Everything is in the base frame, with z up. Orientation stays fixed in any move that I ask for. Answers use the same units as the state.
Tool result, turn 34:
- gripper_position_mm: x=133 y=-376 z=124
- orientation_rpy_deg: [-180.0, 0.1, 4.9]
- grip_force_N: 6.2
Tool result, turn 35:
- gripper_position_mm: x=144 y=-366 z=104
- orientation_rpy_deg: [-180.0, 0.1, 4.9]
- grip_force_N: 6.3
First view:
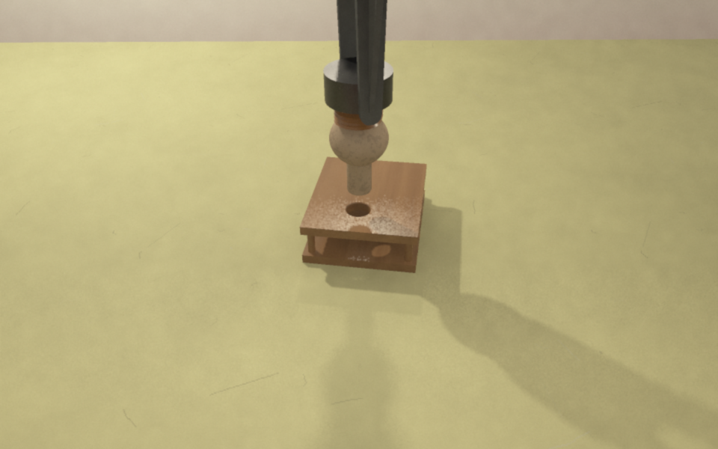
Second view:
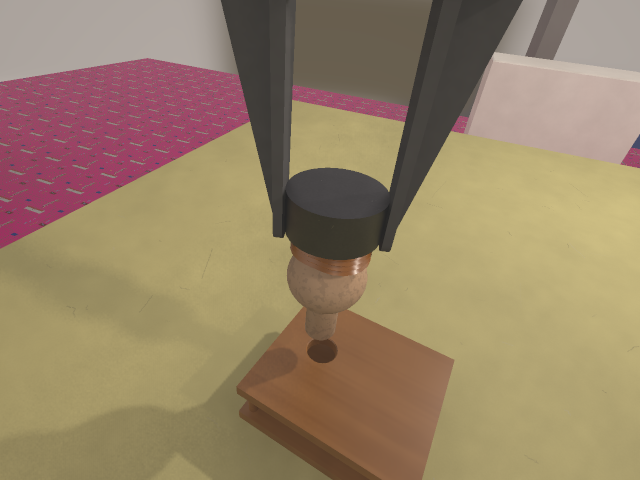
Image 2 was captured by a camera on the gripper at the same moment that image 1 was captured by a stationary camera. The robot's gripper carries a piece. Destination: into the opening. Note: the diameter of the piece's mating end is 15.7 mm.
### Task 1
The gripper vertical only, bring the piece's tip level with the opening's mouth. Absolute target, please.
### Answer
x=144 y=-366 z=87
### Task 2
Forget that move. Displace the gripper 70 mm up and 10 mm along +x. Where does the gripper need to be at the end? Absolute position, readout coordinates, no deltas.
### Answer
x=154 y=-366 z=174
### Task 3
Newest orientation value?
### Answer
[-180.0, 0.1, 4.9]
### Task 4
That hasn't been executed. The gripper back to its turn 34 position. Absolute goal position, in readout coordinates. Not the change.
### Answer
x=133 y=-376 z=124
